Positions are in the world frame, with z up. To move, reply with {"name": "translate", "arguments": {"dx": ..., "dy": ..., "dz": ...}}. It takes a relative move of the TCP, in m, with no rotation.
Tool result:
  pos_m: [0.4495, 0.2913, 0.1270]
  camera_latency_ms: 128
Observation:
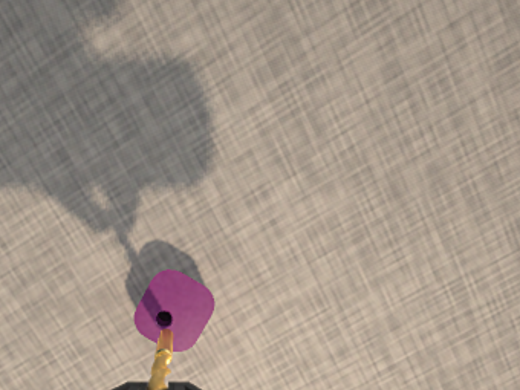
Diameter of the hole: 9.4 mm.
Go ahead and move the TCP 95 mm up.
{"name": "translate", "arguments": {"dx": 0.0000, "dy": 0.0000, "dz": 0.0950}}
